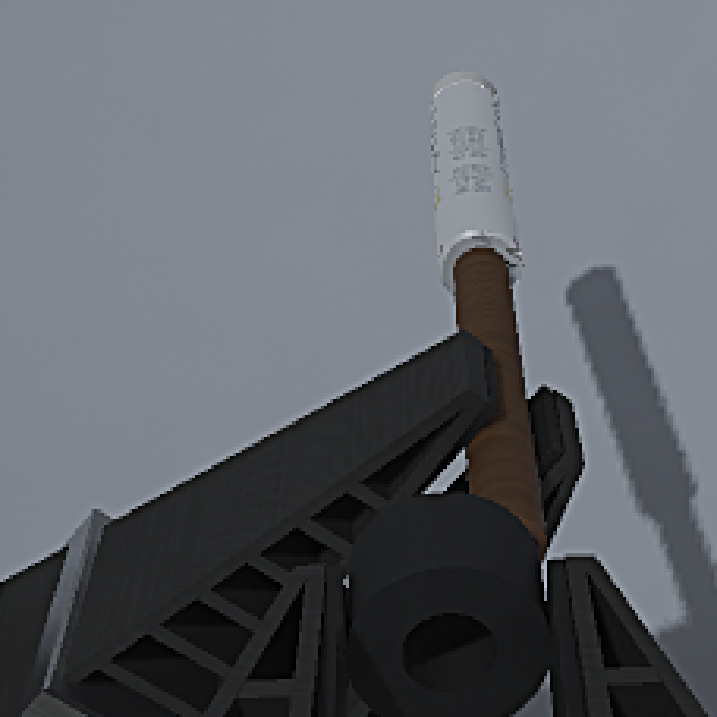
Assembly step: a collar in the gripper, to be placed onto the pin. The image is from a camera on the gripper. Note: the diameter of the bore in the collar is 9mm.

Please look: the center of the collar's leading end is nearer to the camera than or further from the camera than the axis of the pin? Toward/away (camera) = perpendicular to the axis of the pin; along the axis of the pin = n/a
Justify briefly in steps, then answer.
Leading end at (444, 570), pin at (510, 554)
Gap along the axis ≈ 2.5 mm
Pushed straight on, it lands at (443, 553)
Its miss has a component of 5.7 px nearer to the camera
Scale that way ≈ 8.09 px/mm
Offset = 5.7 / 8.09 = 0.7 mm
Answer: Nearer
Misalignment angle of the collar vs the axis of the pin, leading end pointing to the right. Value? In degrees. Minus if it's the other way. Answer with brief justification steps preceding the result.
Leading end at (444, 570)
10 mm back along its center line: (448, 645)
If it were straight, that would be at (447, 646)
The difference has a component of 1.4 px to the right
At about 10.74 px/mm, that's 1.4 / 10.74 = 0.1 mm
Its tail end leans asin(0.1 / 10) = 1° that way, so its leading end points to the left
Answer: -1
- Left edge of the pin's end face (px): (481, 556)
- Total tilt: 1°
